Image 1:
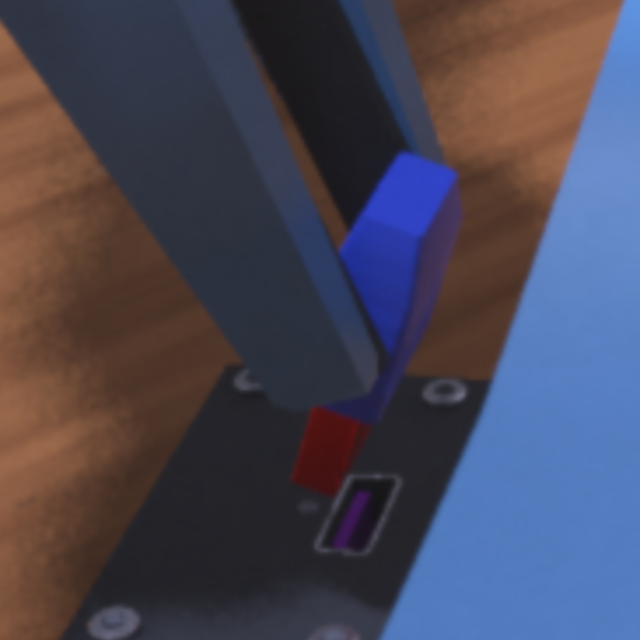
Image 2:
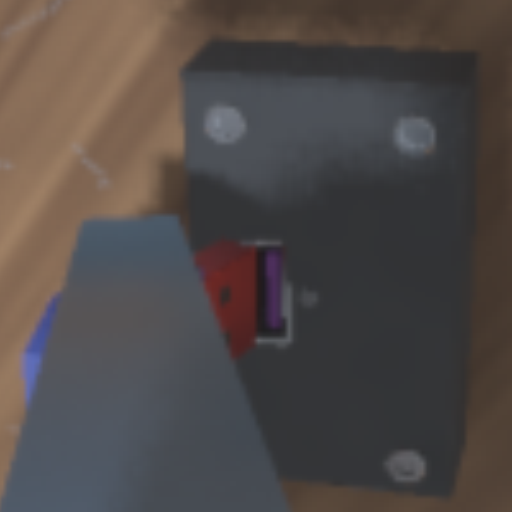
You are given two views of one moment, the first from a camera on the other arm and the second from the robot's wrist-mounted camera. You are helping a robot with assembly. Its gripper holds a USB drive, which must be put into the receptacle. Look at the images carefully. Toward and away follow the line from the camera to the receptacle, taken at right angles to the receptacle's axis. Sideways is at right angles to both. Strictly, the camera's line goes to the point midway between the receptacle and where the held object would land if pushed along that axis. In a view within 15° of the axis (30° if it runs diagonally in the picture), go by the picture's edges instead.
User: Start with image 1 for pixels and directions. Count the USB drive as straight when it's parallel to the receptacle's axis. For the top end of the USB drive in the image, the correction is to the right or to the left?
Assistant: left

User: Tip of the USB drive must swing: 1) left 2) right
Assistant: 2

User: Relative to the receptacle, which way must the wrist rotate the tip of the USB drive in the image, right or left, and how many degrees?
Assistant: Right, 17.7 degrees

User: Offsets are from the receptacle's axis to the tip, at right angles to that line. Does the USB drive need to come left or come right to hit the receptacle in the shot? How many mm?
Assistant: Right, 2.0 mm

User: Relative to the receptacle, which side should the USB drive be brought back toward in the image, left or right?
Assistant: Right

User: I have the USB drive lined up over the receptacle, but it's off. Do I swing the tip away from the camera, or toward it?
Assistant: Toward the camera.

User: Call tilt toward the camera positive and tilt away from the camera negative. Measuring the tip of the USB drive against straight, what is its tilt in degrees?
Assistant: -8.2°

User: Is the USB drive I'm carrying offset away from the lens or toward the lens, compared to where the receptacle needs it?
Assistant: It's offset toward the lens.
